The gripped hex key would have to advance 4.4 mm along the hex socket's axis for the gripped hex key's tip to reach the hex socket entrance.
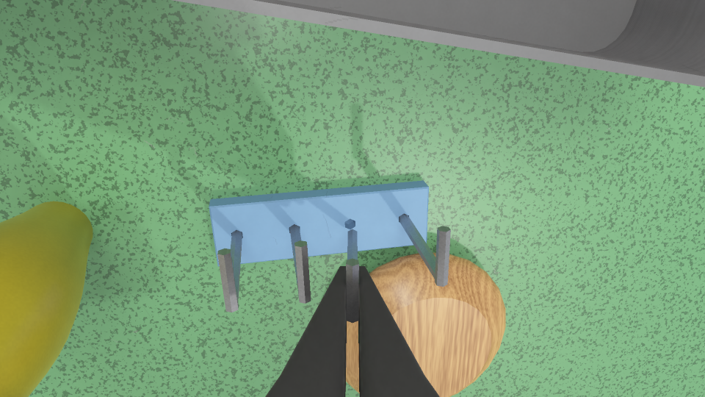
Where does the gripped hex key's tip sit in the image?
(352, 233)
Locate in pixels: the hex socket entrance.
(350, 224)
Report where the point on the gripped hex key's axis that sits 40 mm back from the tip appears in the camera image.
(352, 297)
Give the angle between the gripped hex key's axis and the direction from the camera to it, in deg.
28.1 degrees
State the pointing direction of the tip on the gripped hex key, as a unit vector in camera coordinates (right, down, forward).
[0.00, -0.41, 0.91]
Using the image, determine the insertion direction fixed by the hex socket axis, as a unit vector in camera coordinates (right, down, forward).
[-0.17, -0.38, 0.91]
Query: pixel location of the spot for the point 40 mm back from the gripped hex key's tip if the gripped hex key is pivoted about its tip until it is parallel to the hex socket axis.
(375, 293)
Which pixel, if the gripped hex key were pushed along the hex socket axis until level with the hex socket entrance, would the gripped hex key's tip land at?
(350, 228)
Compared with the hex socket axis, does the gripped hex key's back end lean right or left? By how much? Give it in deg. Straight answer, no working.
Left, 9.8 degrees
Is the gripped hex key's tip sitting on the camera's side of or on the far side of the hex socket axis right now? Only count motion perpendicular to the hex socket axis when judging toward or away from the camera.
Far side
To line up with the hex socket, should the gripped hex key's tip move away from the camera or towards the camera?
Towards
